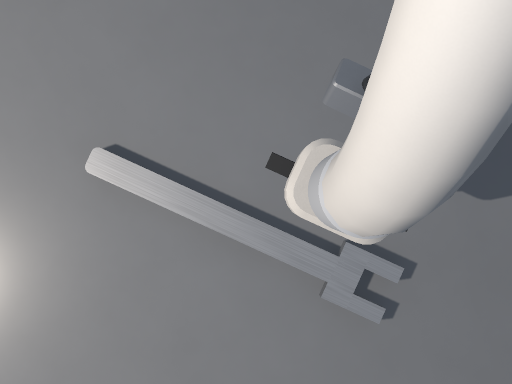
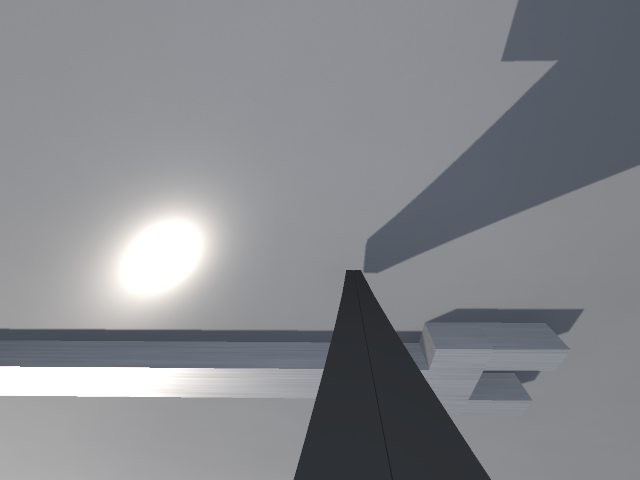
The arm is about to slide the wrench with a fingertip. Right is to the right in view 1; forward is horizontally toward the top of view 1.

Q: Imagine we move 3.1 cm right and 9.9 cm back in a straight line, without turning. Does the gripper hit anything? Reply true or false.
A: true
